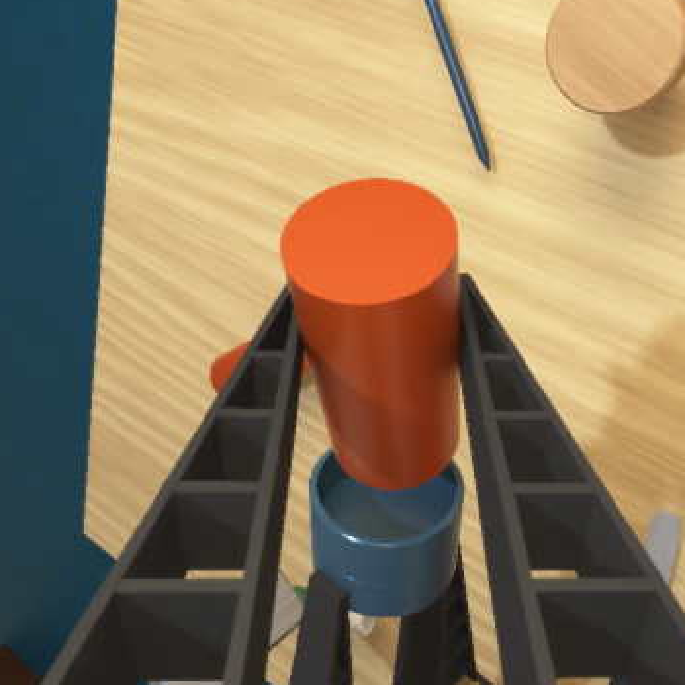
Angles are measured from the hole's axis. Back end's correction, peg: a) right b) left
a
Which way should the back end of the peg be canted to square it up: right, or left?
It should be canted right.
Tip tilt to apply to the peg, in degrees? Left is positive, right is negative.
+5°
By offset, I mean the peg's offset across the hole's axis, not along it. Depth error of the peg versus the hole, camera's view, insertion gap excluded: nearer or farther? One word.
nearer
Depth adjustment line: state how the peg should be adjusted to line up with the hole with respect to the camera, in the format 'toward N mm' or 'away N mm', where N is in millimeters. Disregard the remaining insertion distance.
away 1.6 mm
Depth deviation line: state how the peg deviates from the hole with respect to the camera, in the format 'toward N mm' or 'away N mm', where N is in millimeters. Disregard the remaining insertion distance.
toward 1.6 mm
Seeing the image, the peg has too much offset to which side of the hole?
The right
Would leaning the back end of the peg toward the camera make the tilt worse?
Yes
